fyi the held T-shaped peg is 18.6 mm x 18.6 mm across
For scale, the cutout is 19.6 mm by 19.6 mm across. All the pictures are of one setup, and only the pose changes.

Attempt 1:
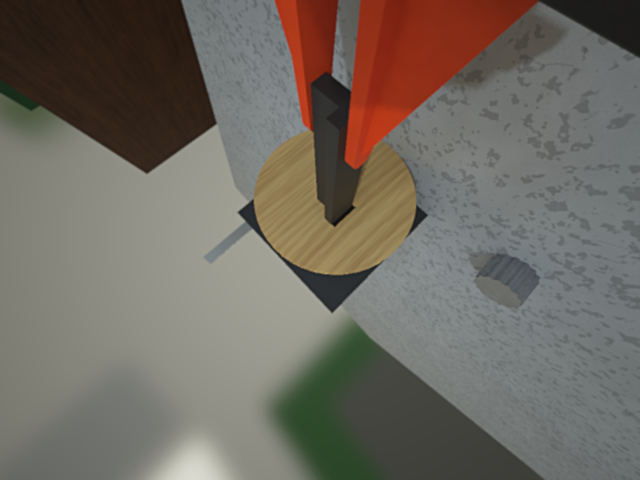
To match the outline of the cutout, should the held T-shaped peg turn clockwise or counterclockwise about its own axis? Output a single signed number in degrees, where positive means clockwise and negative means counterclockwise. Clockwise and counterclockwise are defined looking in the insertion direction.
0
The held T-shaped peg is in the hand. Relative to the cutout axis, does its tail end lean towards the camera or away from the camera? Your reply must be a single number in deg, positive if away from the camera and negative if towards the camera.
-1
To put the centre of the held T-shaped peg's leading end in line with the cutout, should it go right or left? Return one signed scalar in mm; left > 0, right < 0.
-2.2
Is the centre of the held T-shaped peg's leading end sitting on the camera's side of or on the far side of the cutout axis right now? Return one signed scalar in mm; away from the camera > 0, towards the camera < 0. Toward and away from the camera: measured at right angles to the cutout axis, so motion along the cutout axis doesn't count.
0.7
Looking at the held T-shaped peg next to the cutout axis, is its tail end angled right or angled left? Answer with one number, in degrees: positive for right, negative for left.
-1
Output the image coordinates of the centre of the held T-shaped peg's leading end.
(331, 205)
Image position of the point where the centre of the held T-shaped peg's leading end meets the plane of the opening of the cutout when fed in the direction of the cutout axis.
(331, 205)

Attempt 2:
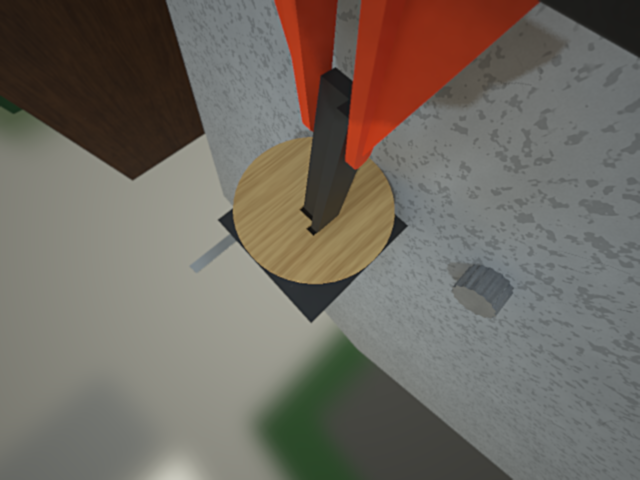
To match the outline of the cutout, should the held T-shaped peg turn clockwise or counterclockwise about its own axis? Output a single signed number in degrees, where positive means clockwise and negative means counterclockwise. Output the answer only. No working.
0
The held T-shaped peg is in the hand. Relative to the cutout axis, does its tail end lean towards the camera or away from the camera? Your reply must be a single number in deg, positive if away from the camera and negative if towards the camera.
3
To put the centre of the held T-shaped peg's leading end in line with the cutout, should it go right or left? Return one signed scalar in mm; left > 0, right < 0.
2.3
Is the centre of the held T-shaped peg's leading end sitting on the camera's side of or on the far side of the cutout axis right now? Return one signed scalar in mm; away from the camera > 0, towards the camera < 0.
-0.1
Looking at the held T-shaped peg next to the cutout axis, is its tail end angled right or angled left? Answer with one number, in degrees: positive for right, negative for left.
5
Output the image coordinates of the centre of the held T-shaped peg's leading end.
(317, 213)
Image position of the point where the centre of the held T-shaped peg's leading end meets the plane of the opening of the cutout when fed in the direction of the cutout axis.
(317, 215)

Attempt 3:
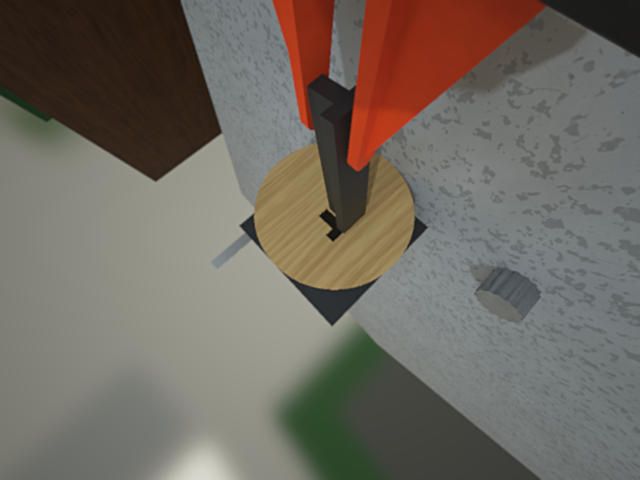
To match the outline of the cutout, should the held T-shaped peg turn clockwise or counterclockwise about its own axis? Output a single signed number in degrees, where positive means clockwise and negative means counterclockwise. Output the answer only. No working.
0
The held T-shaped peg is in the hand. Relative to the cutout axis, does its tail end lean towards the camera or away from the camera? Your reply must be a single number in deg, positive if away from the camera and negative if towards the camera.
3
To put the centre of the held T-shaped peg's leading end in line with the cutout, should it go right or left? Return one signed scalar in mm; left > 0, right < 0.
6.3
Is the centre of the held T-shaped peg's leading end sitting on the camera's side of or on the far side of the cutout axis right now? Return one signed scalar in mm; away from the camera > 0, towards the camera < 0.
3.2
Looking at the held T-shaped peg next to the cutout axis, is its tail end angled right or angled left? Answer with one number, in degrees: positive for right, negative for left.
-6
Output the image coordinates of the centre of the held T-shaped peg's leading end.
(344, 214)
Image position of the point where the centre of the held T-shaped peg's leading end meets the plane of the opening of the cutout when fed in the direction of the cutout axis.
(343, 217)

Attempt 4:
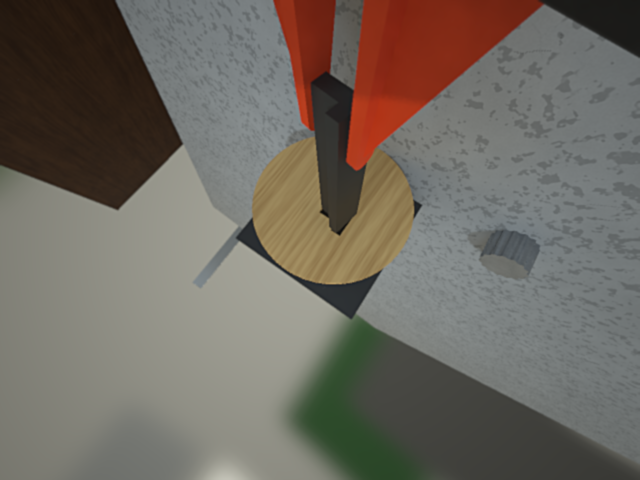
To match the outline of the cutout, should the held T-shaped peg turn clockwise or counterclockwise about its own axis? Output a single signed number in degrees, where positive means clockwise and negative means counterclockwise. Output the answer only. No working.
-12
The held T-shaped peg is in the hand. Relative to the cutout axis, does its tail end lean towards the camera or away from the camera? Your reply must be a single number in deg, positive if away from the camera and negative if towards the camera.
3
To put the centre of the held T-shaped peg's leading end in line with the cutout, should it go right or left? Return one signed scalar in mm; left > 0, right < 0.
0.1
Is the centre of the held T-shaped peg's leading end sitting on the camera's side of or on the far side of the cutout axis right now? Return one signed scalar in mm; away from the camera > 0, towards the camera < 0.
0.2
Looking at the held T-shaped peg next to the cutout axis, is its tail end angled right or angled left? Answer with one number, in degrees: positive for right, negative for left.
-3
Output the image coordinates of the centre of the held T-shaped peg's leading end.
(335, 213)
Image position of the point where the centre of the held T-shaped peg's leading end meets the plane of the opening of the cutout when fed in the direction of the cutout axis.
(335, 215)

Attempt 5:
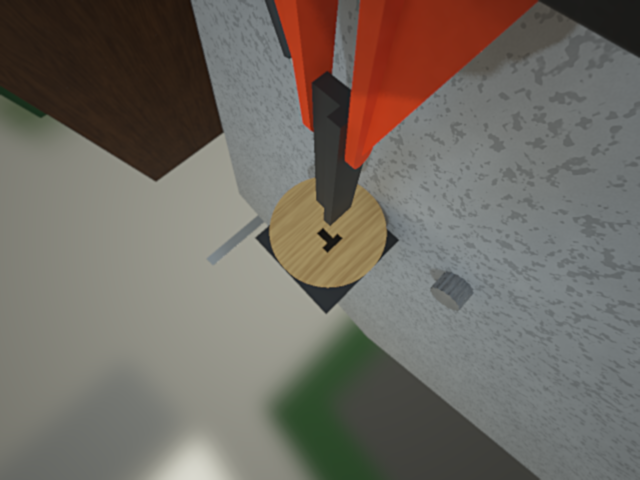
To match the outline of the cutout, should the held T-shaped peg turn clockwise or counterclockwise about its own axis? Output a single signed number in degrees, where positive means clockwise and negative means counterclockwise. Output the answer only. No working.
0
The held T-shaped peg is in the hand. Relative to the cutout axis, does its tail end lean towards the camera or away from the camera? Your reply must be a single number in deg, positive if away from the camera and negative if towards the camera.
0
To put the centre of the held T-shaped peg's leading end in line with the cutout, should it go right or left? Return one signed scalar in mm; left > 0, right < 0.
0.0
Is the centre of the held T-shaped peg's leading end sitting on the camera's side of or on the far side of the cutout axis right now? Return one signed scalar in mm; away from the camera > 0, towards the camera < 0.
0.0
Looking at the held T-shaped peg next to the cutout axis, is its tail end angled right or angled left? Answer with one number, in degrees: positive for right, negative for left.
0
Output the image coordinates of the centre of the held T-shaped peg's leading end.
(330, 206)
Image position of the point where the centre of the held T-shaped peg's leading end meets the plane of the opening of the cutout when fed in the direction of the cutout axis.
(327, 237)

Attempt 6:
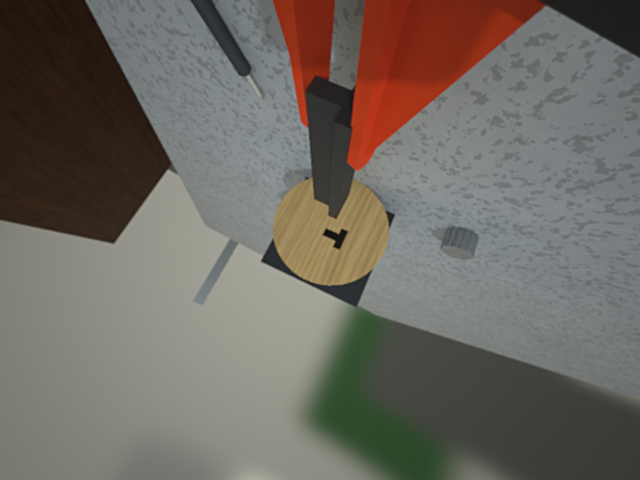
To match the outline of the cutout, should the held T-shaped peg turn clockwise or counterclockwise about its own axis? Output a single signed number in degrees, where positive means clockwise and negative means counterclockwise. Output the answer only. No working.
-1
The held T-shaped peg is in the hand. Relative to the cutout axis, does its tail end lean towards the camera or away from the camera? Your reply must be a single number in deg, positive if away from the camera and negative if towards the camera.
-3
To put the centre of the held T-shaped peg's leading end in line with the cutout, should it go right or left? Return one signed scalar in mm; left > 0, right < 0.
-6.2
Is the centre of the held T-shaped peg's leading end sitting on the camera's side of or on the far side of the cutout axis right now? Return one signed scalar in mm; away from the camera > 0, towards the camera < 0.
1.8
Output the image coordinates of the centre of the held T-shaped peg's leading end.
(329, 200)
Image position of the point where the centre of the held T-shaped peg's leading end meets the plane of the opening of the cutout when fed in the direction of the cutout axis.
(327, 233)

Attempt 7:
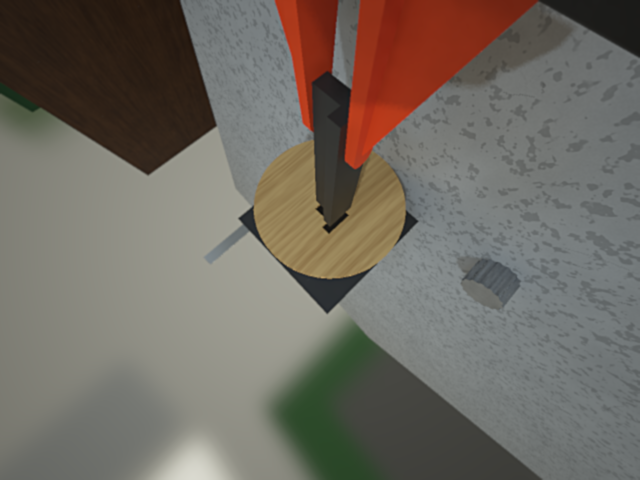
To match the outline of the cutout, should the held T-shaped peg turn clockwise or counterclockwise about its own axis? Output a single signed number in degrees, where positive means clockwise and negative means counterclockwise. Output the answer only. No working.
0
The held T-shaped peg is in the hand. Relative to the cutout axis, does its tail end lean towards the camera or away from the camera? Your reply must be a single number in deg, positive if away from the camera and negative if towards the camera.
0
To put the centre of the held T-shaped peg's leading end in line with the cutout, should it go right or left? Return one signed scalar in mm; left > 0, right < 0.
0.2
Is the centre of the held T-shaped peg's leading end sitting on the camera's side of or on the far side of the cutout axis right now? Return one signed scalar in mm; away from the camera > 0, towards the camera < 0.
0.2
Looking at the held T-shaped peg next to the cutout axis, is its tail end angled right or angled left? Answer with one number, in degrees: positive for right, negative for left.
0
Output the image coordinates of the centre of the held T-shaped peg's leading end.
(330, 206)
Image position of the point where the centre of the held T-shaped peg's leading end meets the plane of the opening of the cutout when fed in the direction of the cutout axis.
(329, 214)

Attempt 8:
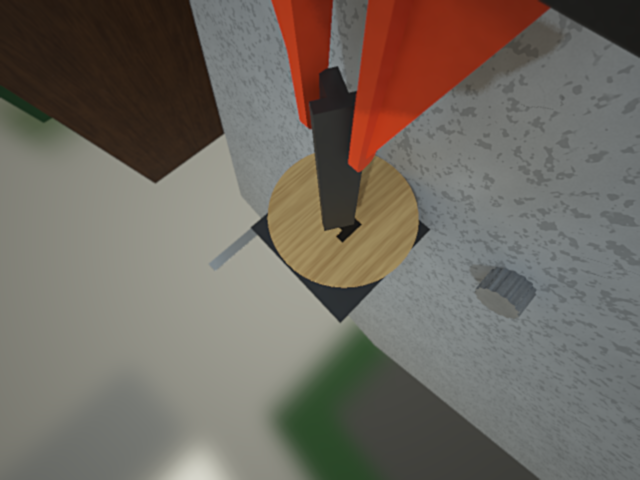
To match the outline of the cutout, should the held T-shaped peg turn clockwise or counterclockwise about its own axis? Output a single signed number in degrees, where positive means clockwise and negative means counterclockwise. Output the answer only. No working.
-30
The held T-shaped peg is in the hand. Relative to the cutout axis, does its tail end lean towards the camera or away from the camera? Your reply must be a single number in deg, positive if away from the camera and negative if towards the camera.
3
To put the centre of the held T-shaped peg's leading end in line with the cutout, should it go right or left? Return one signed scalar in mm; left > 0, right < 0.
-5.4
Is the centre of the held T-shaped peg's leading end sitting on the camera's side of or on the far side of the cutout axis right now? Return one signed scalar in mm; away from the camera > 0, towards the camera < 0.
-0.9
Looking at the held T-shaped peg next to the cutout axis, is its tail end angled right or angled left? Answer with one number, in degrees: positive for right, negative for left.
-3
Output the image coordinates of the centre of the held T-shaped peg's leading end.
(335, 214)
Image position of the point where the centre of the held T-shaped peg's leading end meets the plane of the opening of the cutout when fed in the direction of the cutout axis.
(334, 223)
